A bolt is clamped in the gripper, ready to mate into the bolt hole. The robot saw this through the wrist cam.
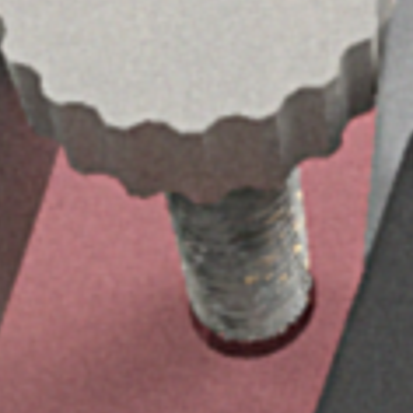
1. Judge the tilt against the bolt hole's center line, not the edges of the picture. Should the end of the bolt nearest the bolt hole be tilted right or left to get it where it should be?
right
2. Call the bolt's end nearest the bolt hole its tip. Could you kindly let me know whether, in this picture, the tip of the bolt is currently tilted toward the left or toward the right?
The tip is tilted toward the left.
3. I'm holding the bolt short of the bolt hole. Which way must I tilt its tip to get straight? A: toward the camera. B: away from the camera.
A
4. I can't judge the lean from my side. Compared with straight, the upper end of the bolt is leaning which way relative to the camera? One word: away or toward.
toward
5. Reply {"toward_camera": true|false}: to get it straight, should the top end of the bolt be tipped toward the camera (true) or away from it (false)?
{"toward_camera": false}
